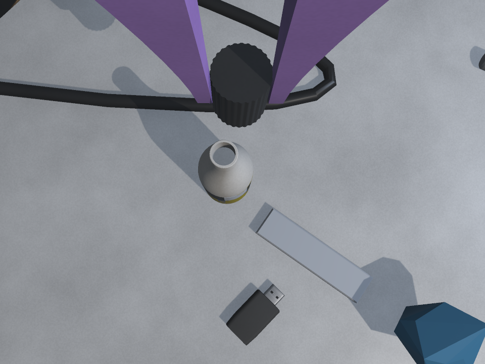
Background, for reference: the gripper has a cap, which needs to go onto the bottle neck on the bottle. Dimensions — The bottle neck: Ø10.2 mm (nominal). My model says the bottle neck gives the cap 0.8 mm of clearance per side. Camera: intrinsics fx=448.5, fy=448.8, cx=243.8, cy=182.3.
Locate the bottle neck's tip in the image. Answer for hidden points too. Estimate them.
(223, 153)
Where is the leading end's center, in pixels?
(239, 101)
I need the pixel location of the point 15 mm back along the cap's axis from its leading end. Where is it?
(240, 83)
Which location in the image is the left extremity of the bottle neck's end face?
(209, 153)
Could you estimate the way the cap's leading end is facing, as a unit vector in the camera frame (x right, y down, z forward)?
[-0.04, 0.16, 0.99]
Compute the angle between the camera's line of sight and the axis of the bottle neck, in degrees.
11
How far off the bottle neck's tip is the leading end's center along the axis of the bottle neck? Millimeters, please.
Unclear from nearly end-on: roughly 9 to 26 mm. A look from the side would settle it.
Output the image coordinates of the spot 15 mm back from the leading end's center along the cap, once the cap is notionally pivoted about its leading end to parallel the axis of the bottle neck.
(239, 84)
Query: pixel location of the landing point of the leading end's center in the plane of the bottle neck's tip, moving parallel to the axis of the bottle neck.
(238, 121)
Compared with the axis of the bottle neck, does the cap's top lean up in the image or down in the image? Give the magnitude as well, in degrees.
2 deg up
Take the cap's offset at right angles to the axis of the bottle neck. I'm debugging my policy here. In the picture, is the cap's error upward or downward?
Upward
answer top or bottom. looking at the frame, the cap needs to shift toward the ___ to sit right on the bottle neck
bottom
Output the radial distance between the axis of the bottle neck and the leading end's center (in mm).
12.8
